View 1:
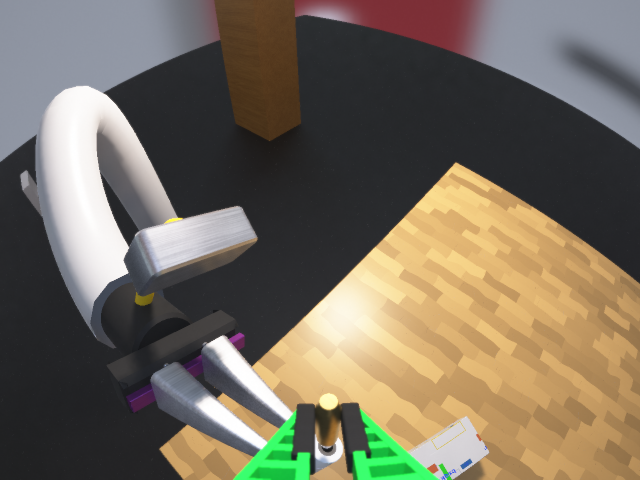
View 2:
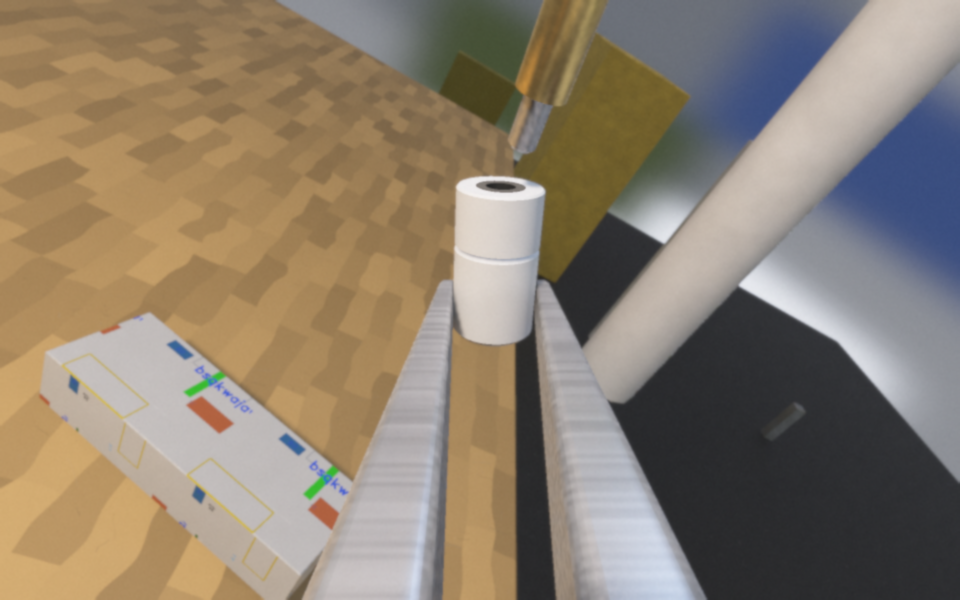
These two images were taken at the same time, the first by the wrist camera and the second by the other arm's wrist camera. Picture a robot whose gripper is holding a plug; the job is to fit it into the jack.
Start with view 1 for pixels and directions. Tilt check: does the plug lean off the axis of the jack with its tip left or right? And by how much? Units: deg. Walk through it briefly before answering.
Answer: Tip at (326, 443)
50 mm back along its center line: (328, 402)
If it were straight, that would be at (379, 402)
The difference has a component of 47.2 px left
At about 2.56 px/mm, that's 47.2 / 2.56 = 18.4 mm
Its rear end leans asin(18.4 / 50) = 22° that way, so its tip points right
So: 22° right
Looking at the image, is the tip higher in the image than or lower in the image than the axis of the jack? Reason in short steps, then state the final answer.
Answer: Tip at (326, 443), jack at (327, 446)
Gap along the axis ≈ 8.0 mm
Pushed straight in, it lands at (320, 448)
Its miss has a component of 1.9 px down in the image
Scale that way ≈ 1.81 px/mm
Offset = 1.9 / 1.81 = 1.0 mm
So: lower
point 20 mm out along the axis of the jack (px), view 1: (344, 434)
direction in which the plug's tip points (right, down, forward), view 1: [0.00, 0.80, 0.60]
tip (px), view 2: (520, 147)
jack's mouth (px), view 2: (500, 186)
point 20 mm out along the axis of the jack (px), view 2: (507, 78)
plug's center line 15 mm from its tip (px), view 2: (549, 70)
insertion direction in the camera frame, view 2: [-0.05, 0.90, 0.43]
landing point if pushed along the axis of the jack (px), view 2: (516, 189)
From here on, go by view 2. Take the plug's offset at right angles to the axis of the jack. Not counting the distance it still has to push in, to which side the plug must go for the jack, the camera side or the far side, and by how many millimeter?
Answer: To the far side, 2.0 mm.
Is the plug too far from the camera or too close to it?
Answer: Too close to the camera, by 2.0 mm.
